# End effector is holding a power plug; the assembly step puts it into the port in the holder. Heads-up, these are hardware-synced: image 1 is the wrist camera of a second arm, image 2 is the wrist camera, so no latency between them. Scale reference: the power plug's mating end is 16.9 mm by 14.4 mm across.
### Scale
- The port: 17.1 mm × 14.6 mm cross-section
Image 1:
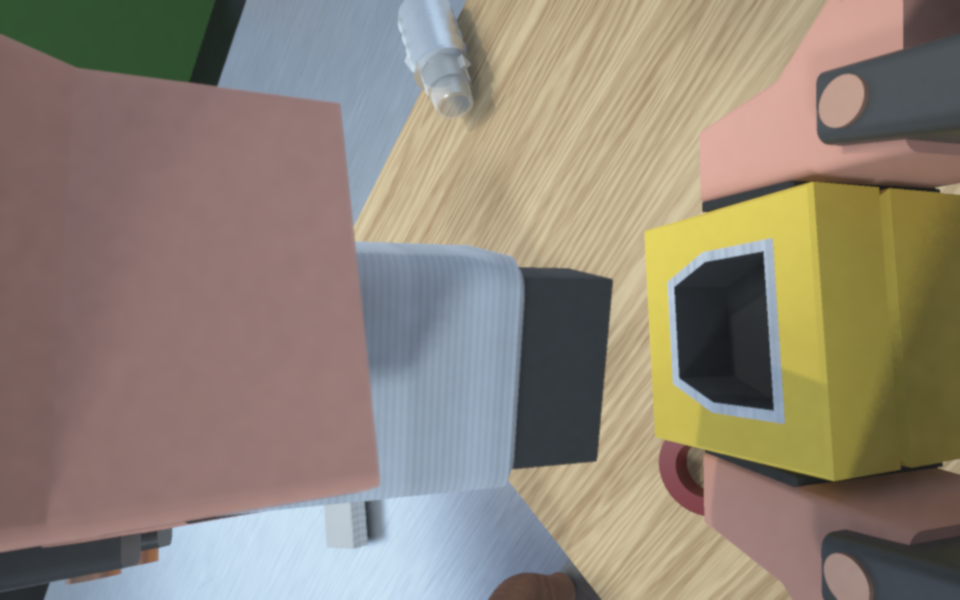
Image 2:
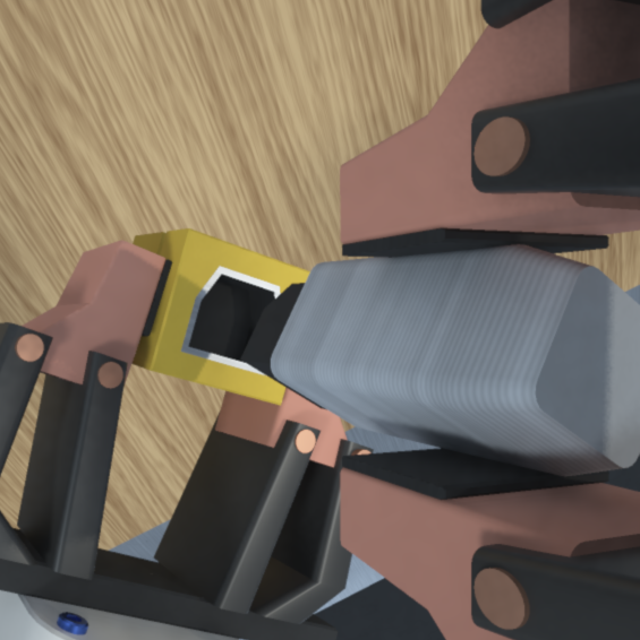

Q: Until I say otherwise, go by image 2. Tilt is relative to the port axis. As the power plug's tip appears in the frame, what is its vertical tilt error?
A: Tip tilted down

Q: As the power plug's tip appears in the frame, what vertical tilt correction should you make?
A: Tip tilted up

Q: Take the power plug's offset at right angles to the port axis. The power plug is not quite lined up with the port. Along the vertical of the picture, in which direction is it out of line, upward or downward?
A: Downward

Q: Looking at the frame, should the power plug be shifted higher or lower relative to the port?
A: Higher

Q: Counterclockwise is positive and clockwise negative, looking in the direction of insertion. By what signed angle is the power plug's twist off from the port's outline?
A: -13°

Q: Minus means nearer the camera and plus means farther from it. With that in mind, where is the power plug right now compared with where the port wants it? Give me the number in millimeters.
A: -1.8 mm

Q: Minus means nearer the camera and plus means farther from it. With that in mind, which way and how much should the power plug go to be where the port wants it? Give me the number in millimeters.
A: +1.8 mm

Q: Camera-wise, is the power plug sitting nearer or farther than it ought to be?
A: nearer
